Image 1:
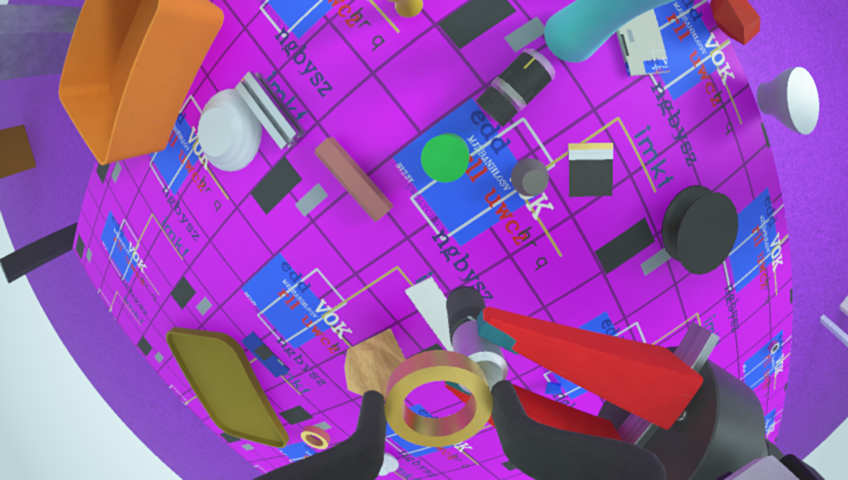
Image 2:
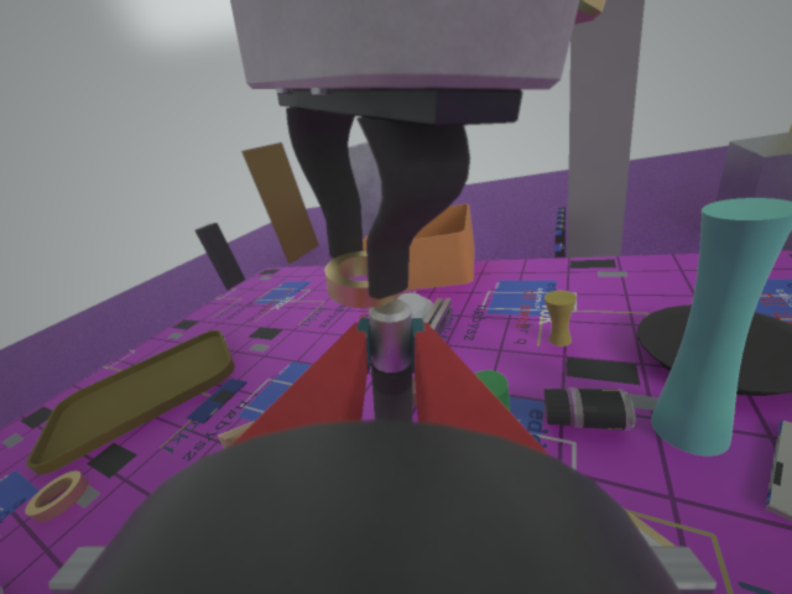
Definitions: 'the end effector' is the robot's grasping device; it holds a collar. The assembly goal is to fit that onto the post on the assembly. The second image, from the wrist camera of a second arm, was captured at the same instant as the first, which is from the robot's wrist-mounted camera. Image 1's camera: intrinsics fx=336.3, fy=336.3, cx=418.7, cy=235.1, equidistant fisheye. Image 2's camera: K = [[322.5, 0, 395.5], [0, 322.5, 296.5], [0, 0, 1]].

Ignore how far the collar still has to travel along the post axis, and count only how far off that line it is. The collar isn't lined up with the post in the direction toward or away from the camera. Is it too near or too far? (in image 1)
Too far

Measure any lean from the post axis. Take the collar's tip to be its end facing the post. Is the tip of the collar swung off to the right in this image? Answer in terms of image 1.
No.

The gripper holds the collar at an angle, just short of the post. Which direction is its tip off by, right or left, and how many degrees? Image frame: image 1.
Left, 4 degrees

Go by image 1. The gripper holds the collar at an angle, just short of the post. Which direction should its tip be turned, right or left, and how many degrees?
Right, 4 degrees

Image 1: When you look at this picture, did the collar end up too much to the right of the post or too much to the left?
left
